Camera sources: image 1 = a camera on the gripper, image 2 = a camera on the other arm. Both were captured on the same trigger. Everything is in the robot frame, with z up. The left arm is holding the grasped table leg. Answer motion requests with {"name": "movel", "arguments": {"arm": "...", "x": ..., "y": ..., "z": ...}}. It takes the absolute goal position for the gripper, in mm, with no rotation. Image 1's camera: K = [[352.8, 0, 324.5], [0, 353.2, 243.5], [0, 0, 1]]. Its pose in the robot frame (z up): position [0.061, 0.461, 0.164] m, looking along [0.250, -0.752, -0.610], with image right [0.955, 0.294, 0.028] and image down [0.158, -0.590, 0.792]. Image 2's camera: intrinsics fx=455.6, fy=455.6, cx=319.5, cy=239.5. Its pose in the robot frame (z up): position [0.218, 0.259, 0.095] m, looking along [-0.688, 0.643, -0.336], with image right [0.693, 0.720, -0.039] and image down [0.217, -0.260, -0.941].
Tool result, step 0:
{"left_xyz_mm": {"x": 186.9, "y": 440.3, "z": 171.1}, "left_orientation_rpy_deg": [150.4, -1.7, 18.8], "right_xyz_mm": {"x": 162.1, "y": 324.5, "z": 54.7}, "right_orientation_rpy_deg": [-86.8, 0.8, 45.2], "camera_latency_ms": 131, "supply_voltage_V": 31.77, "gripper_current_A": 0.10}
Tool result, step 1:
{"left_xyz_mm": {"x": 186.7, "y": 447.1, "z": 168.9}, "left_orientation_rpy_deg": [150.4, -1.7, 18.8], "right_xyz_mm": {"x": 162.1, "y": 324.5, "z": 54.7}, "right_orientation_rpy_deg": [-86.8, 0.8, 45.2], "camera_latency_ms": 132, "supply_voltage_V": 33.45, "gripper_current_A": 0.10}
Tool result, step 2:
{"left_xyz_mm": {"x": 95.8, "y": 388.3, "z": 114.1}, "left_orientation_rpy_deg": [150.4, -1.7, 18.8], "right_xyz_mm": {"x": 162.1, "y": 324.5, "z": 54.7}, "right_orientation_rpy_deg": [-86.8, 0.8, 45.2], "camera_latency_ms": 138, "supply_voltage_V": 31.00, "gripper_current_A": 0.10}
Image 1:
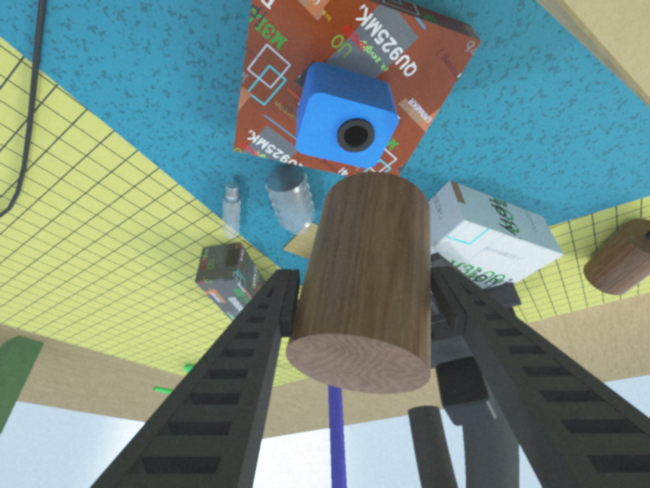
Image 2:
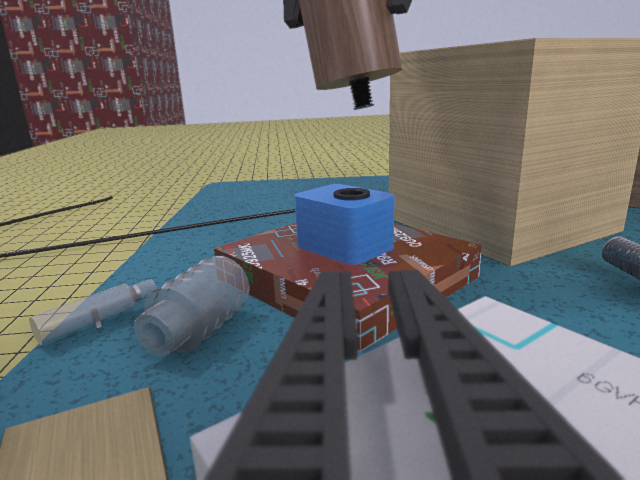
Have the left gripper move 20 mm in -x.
{"name": "movel", "arguments": {"arm": "left", "x": 75.8, "y": 388.3, "z": 114.1}}

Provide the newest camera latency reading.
138 ms
